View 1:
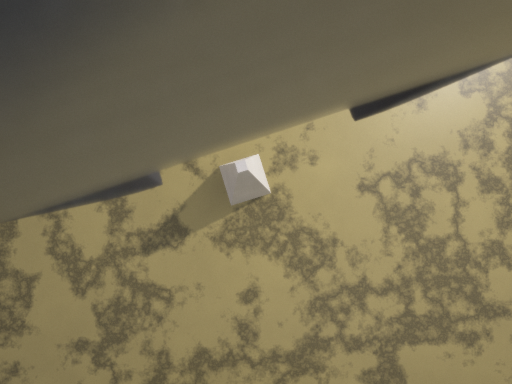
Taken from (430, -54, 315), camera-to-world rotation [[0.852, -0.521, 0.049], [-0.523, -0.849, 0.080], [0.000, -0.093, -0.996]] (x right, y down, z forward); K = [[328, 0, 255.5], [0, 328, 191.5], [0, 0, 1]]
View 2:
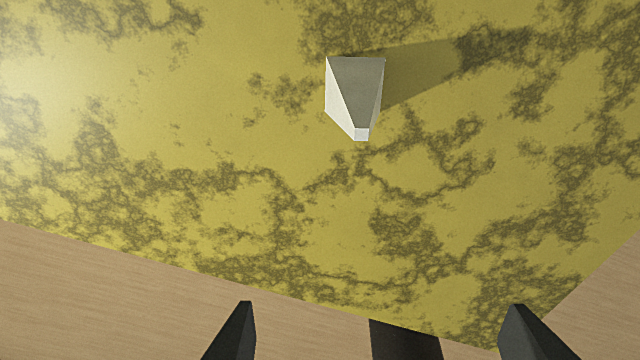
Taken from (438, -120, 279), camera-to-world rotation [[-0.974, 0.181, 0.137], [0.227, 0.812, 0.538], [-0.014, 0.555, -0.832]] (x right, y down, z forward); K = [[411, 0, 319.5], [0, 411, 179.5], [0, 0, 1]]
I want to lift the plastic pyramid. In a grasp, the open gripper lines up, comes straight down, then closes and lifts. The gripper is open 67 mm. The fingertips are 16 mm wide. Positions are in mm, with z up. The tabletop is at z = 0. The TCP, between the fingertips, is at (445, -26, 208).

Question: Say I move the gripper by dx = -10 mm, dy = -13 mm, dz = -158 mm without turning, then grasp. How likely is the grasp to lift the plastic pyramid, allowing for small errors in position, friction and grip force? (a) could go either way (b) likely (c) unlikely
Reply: c

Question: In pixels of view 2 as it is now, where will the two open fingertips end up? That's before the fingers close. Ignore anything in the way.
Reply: (303, 70) and (421, 70)

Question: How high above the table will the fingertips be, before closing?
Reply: 50 mm
